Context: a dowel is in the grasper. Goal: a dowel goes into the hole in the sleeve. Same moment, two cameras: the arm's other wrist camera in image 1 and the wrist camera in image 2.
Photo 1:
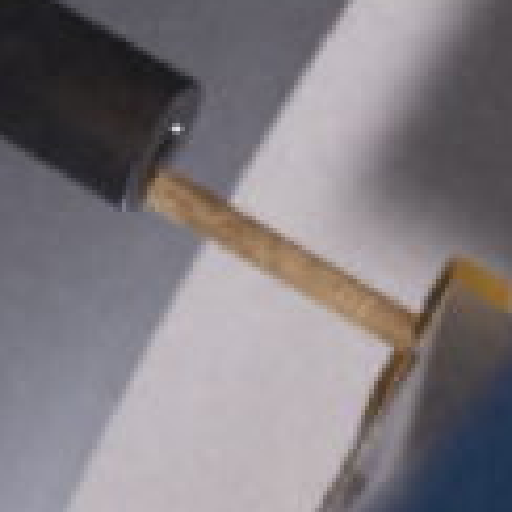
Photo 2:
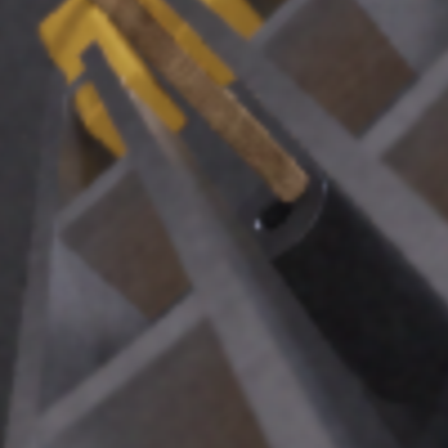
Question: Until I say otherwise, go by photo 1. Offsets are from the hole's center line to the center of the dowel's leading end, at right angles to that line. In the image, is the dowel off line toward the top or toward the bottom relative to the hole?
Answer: Toward the bottom

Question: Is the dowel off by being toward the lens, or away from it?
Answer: Away from the lens, 2.1 mm.
